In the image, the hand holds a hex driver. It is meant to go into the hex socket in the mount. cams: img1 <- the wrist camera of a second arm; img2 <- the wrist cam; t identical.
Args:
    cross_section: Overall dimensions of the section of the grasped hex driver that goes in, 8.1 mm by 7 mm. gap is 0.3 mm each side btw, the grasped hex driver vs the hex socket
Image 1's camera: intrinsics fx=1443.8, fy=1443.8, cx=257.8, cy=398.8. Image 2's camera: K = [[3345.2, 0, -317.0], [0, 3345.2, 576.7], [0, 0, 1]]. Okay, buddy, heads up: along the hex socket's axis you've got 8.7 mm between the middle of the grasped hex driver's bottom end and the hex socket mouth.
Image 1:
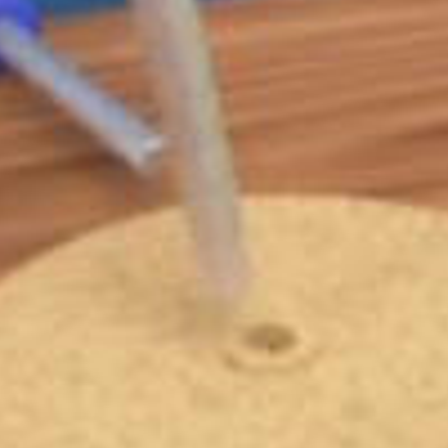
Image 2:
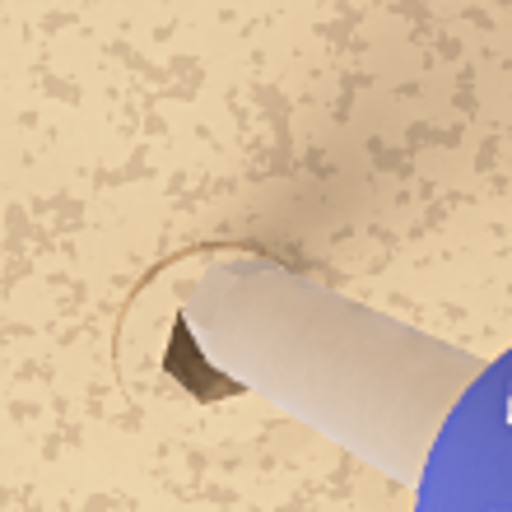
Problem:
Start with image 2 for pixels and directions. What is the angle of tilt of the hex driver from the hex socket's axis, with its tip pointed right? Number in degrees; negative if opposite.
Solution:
-1
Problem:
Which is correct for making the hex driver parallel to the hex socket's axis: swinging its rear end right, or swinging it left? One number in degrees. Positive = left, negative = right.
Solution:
1
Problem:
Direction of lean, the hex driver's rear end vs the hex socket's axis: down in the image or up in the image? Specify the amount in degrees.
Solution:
Up, 9°
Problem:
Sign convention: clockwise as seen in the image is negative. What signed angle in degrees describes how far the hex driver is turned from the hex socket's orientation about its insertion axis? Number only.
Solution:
-16
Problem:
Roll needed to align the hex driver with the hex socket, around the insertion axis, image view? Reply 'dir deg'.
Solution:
ccw 16
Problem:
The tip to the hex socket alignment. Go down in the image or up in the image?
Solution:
Down
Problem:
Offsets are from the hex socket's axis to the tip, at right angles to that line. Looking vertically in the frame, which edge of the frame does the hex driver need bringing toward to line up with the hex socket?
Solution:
The bottom edge
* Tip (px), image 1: (231, 291)
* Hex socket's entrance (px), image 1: (269, 338)
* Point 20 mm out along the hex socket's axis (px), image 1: (266, 220)
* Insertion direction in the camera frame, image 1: [0.03, 0.81, 0.58]
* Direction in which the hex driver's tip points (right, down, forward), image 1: [0.19, 0.81, 0.55]
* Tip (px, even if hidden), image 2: (236, 311)
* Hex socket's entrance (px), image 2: (219, 348)
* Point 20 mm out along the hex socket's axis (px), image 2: (281, 438)
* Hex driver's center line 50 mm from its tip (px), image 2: (451, 426)
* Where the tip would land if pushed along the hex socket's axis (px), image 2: (211, 276)
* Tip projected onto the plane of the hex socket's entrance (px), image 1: (233, 341)
